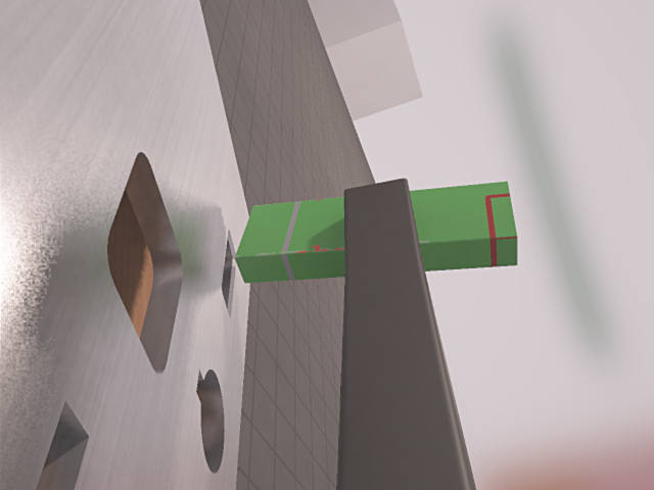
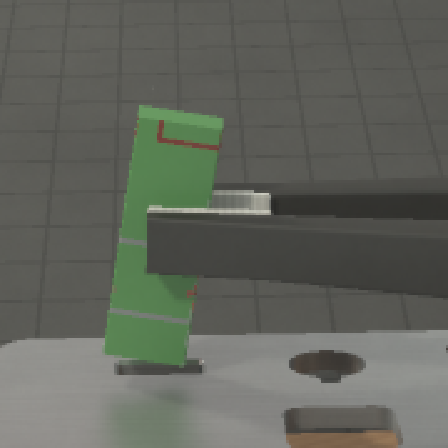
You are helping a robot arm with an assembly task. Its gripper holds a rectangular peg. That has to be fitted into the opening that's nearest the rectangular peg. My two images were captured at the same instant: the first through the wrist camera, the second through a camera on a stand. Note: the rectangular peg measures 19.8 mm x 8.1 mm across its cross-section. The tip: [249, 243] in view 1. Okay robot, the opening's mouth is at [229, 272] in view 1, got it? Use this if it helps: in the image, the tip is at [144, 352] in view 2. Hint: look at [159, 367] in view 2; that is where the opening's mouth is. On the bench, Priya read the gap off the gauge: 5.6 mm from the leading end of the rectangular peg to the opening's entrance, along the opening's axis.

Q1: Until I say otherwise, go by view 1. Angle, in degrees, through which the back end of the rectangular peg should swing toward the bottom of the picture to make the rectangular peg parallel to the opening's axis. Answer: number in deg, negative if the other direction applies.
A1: -1
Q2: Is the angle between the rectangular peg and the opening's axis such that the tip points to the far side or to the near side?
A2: Far side
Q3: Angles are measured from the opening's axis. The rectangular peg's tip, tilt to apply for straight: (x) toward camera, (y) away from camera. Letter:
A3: x
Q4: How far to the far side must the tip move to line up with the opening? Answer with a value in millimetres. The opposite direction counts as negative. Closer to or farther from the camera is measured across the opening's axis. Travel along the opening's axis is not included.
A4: +0.9
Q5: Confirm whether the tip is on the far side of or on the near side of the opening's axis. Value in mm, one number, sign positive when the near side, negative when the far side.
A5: +0.9
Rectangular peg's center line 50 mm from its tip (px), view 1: [464, 225]
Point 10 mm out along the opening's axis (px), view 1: [271, 267]
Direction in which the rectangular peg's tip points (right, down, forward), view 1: [-0.97, 0.08, 0.23]
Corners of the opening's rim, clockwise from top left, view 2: [118, 362], [201, 360], [201, 372], [117, 374]
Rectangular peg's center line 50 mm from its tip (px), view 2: [174, 157]
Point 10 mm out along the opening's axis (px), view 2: [158, 327]
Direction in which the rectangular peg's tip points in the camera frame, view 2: [-0.14, 0.96, 0.23]
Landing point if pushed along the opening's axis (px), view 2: [144, 375]
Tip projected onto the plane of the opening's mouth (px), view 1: [226, 245]
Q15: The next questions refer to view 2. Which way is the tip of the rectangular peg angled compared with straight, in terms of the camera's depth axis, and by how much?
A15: Away from the camera, 7°
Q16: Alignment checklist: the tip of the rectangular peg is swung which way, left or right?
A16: left
